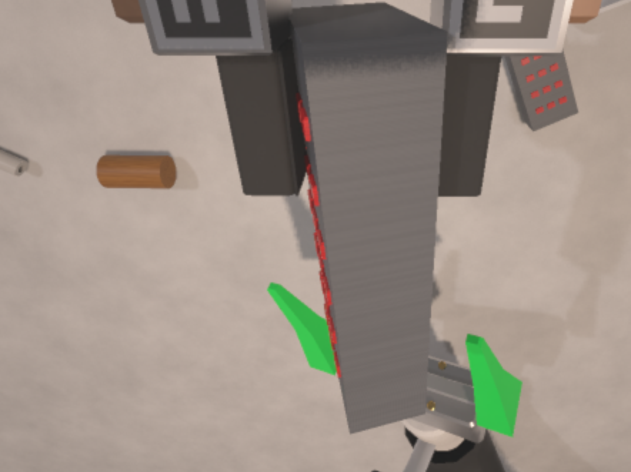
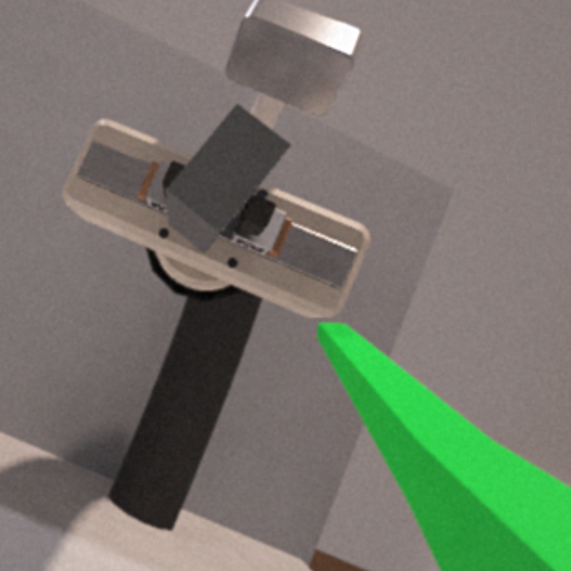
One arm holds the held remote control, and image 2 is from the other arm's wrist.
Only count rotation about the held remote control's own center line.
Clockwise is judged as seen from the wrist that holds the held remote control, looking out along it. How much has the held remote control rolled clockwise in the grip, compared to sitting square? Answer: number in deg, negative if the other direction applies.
-15
